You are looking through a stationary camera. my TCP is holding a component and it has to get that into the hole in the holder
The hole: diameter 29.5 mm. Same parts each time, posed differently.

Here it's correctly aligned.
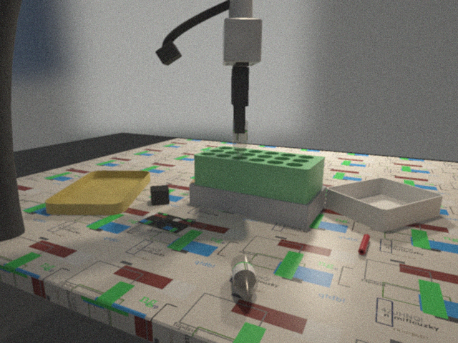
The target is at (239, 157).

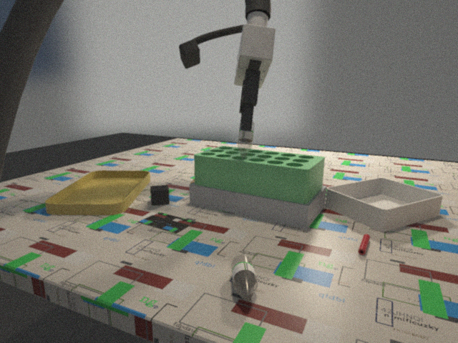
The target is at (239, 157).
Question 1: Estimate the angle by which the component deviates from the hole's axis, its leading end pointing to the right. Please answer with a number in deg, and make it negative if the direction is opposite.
-5

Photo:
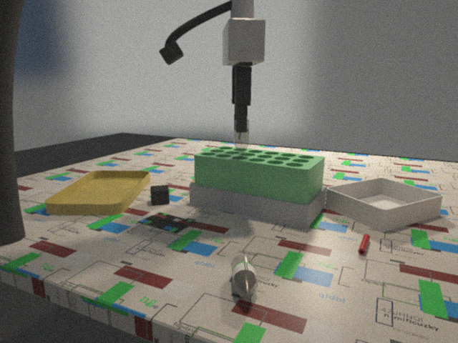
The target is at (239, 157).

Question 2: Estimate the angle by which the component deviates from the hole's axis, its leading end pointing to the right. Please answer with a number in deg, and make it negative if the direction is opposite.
0

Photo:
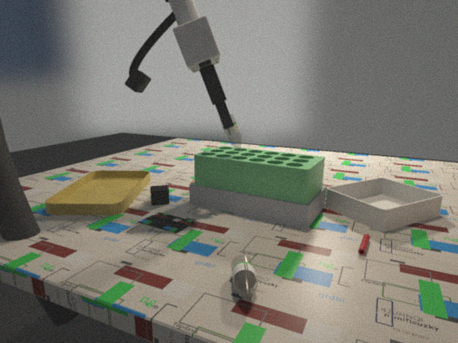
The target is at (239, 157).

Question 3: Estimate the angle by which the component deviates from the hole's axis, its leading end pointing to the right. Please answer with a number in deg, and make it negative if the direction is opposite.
21
